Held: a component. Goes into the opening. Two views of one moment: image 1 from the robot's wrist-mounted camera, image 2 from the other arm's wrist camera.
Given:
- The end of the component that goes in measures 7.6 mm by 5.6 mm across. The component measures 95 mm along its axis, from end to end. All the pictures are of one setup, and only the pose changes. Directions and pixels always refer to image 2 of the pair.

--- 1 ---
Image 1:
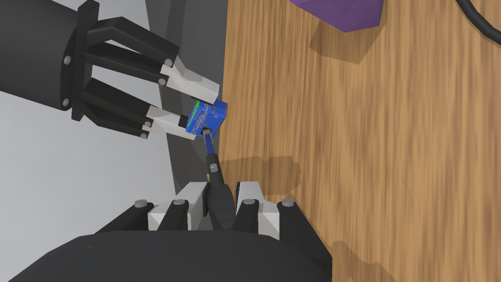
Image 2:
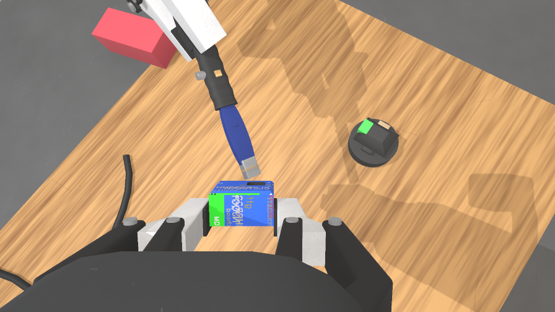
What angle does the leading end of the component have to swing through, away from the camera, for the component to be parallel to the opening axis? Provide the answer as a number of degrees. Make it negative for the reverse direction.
6
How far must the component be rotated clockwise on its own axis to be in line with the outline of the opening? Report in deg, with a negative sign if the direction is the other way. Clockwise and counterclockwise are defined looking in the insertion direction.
33
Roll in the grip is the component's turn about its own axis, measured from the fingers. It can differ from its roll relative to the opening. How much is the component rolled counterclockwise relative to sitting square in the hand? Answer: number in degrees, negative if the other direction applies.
7
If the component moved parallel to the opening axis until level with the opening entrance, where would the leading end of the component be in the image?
(252, 183)

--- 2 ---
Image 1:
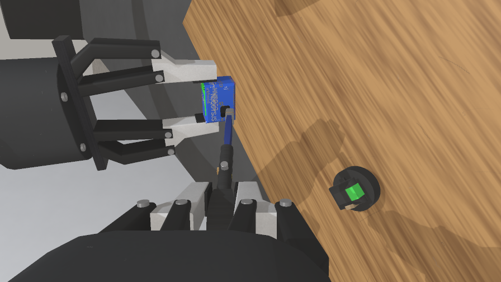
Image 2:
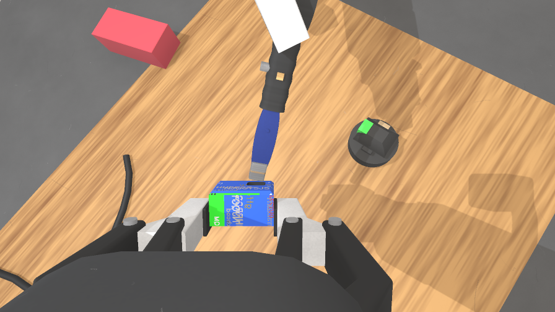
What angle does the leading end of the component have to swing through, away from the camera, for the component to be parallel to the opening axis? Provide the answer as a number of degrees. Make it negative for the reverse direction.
-17
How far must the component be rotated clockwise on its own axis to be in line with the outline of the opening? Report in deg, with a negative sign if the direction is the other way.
4
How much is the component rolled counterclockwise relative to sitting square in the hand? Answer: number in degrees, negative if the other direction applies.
0
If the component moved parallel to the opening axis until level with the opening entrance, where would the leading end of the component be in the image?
(256, 182)

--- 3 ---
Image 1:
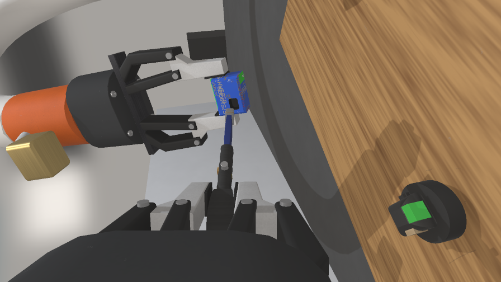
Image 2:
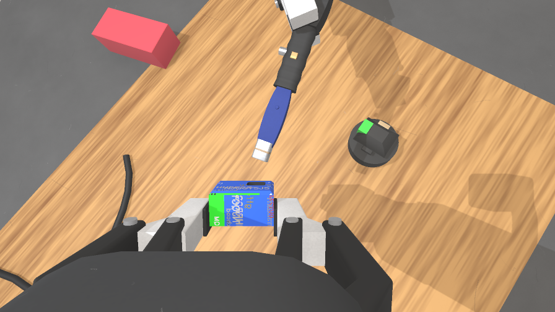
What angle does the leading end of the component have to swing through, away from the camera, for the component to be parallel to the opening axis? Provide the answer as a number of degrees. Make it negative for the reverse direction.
6
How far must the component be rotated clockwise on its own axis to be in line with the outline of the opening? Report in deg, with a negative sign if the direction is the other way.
-13
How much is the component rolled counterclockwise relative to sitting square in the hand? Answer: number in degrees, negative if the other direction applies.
0
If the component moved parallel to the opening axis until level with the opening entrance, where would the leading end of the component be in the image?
(259, 183)

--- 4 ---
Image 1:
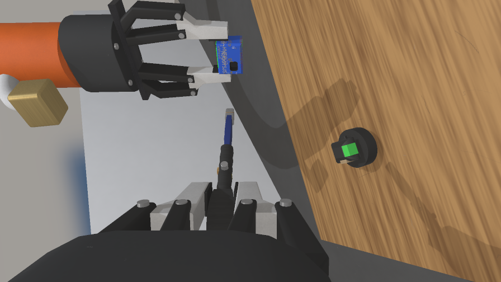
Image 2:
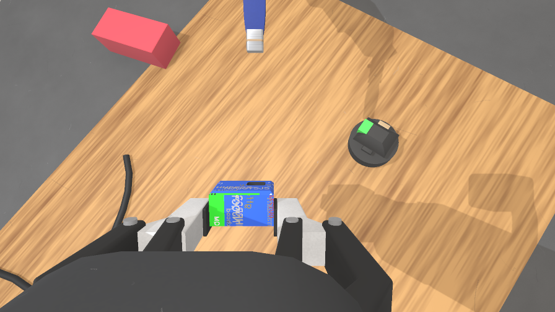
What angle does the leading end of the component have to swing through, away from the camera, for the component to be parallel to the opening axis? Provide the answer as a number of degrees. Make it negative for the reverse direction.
0
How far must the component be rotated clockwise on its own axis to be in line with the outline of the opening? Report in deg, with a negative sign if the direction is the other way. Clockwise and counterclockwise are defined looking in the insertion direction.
0
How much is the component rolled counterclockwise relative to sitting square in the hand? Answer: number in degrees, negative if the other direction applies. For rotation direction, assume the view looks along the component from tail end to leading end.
0
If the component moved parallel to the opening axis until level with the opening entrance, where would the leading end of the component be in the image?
(256, 183)

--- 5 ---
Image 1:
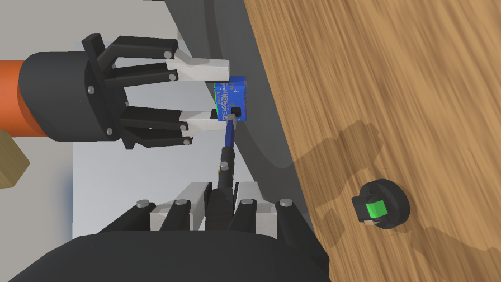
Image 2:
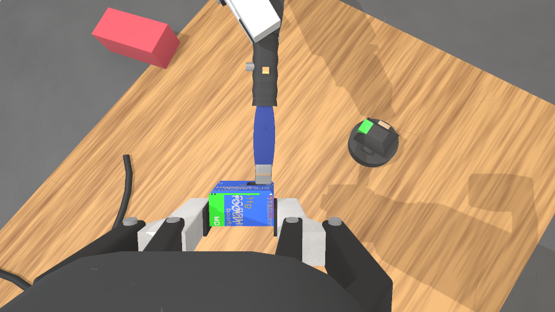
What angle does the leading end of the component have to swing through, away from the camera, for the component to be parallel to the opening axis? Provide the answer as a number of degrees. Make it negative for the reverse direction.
-1
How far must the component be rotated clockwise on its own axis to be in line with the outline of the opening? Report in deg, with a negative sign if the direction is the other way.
5
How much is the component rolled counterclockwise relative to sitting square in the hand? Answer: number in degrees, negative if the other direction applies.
5
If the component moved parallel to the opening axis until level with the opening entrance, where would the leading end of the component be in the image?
(263, 185)
